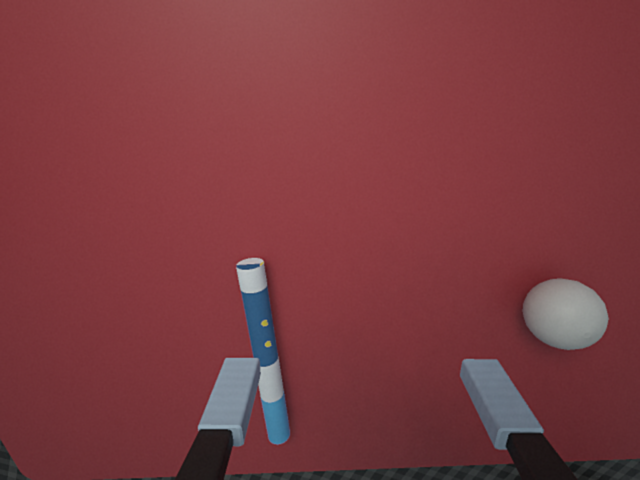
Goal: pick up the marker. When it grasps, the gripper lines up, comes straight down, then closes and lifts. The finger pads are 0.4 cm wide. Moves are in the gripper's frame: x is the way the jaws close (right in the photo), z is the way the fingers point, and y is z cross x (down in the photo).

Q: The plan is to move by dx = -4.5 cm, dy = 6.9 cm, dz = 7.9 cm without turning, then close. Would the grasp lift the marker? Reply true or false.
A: false

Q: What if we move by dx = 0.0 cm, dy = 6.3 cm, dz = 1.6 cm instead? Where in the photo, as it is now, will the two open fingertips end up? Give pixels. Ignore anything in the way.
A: [278, 455] and [425, 457]
